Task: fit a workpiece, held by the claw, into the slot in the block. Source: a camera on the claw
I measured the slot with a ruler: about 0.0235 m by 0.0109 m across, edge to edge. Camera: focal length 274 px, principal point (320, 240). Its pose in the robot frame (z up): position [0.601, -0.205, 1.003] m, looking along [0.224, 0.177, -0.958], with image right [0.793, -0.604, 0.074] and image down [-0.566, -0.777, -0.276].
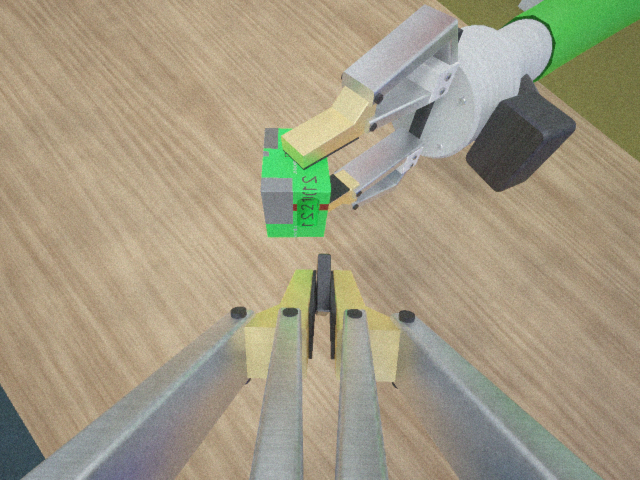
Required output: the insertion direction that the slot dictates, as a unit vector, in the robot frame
[0.55, 0.79, -0.29]
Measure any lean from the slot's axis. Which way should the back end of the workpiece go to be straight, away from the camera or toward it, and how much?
Toward the camera, 12 degrees.
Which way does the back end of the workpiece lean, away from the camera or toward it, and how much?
Away from the camera, 12 degrees.
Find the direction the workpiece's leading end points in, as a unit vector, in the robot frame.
[0.63, 0.77, -0.08]
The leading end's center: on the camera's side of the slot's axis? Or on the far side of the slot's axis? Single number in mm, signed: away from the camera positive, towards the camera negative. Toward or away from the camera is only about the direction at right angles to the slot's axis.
-0.6
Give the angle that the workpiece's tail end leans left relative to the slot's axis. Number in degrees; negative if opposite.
5
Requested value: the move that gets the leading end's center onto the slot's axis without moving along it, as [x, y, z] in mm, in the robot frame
[-5.0, 3.1, -1.0]
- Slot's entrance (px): (307, 213)
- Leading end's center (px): (323, 259)
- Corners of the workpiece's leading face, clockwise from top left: (319, 253), (329, 253), (327, 264), (317, 264)
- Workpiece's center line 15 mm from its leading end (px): (322, 292)
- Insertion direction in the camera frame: [-0.06, -0.84, 0.54]
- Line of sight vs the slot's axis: 52°
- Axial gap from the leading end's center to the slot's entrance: 26.8 mm
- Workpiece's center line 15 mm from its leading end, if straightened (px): (325, 290)
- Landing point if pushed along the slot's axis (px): (319, 212)
